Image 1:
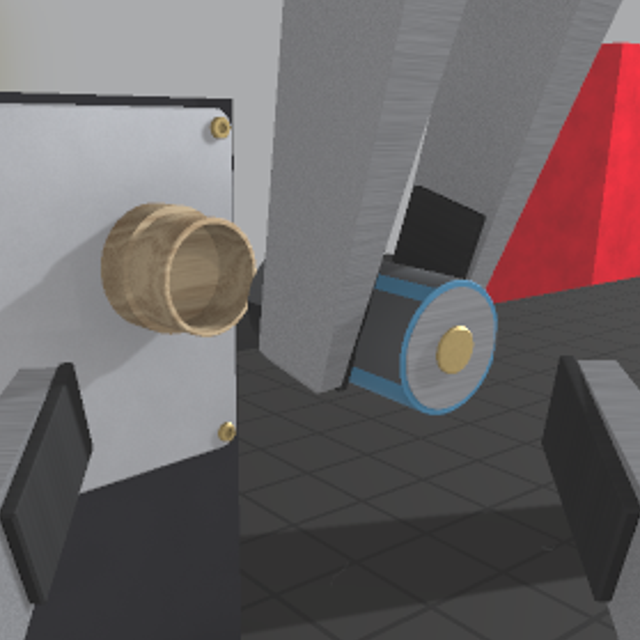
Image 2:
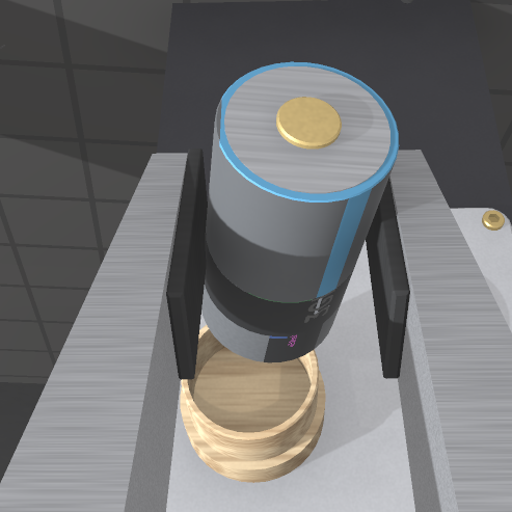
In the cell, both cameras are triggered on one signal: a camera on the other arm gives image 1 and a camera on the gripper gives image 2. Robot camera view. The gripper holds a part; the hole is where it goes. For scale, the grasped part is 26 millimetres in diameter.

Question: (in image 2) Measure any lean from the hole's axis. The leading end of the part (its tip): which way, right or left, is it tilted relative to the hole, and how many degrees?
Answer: Left, 8°
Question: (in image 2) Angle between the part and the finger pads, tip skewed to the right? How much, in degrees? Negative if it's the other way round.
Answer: -8
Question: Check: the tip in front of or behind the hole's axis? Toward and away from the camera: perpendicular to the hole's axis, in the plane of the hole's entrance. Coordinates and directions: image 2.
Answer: in front
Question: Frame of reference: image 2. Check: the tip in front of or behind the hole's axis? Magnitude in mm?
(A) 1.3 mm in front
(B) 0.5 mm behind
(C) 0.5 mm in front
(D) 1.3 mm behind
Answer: A
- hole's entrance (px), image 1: (213, 278)
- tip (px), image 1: (293, 298)
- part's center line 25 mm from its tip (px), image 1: (364, 320)
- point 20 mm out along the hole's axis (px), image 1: (263, 289)
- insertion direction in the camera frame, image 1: [-0.70, -0.24, 0.68]
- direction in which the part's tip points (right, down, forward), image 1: [-0.59, -0.30, 0.75]
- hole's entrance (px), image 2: (249, 370)
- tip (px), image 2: (268, 300)
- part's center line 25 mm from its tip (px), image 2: (285, 226)
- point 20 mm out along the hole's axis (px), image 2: (245, 332)
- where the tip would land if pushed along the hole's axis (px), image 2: (272, 373)
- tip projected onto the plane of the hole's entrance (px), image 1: (197, 277)
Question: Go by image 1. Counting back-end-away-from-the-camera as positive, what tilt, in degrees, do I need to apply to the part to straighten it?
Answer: 7 degrees
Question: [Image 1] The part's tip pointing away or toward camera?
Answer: away
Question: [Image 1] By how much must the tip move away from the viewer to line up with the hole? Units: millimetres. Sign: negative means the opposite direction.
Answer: 5.2
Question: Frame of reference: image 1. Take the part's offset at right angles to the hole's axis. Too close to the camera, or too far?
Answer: Too close.
